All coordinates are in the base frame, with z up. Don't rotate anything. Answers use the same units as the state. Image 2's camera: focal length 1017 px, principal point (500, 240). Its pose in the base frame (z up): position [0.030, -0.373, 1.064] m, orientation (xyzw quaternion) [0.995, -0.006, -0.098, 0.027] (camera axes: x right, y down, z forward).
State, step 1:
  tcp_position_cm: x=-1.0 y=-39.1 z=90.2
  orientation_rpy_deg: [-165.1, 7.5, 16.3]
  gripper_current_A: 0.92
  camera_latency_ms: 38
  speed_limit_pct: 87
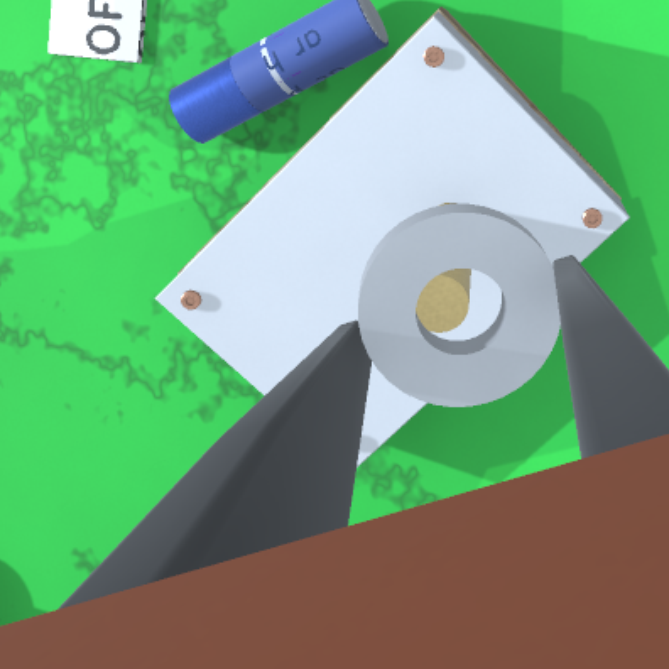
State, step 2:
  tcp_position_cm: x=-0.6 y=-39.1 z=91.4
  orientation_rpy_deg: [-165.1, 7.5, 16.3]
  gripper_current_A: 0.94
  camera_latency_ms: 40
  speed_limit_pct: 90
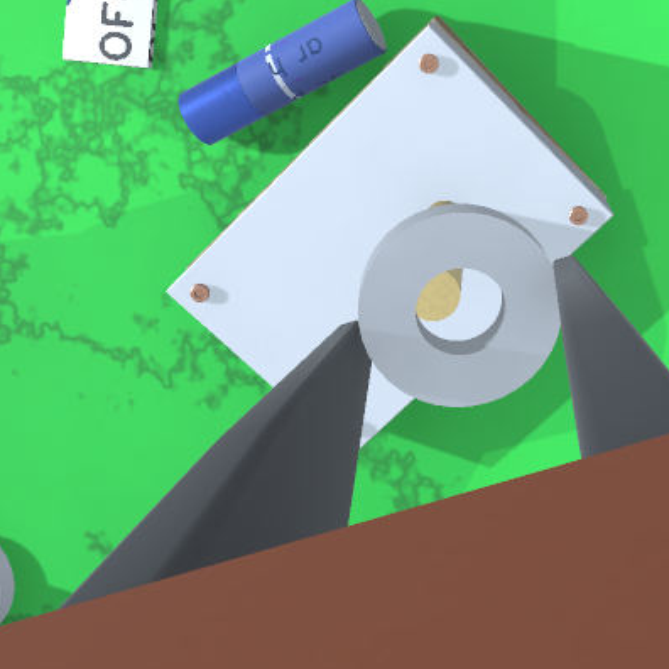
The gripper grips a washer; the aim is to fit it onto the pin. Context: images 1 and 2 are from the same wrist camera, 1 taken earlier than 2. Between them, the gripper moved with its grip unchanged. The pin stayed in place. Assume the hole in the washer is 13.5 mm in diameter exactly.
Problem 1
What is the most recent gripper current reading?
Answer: 0.94 A
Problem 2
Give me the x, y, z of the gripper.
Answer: x=-0.6 y=-39.1 z=91.4
